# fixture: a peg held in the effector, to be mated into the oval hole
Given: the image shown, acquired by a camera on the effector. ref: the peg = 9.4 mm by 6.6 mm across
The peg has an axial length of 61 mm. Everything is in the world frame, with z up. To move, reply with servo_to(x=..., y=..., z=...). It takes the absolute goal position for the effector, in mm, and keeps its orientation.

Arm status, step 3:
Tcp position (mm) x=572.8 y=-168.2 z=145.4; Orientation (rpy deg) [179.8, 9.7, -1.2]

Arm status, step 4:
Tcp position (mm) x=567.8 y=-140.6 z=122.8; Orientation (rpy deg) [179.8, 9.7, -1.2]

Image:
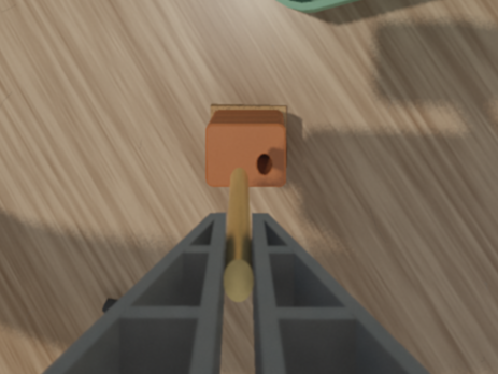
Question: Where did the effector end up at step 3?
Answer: x=572.8 y=-168.2 z=145.4

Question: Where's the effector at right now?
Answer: x=567.8 y=-140.6 z=122.8

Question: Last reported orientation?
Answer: [179.8, 9.7, -1.2]

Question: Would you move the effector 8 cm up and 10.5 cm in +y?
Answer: servo_to(x=567.8, y=-35.6, z=202.8)
